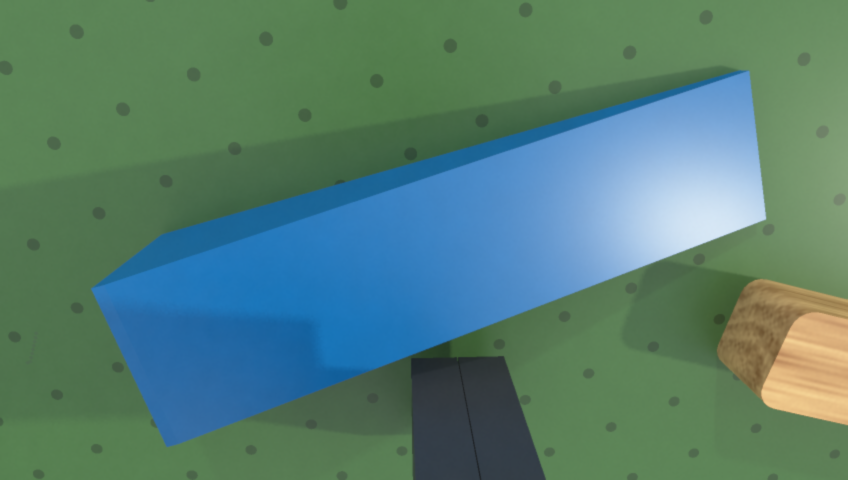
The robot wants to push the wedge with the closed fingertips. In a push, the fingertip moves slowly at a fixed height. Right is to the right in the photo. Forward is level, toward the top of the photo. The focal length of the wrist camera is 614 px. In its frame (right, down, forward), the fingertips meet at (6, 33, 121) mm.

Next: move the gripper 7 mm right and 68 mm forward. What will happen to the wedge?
It slides, and turns counterclockwise by about 50° (seen from above).

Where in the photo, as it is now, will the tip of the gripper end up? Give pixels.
(503, 48)

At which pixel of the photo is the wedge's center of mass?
(388, 261)

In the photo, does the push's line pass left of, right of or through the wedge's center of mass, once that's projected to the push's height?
Right of it

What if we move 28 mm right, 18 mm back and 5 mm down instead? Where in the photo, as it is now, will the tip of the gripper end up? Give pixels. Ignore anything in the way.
(581, 466)

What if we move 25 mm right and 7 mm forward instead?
(582, 374)

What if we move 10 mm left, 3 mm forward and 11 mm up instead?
(408, 431)
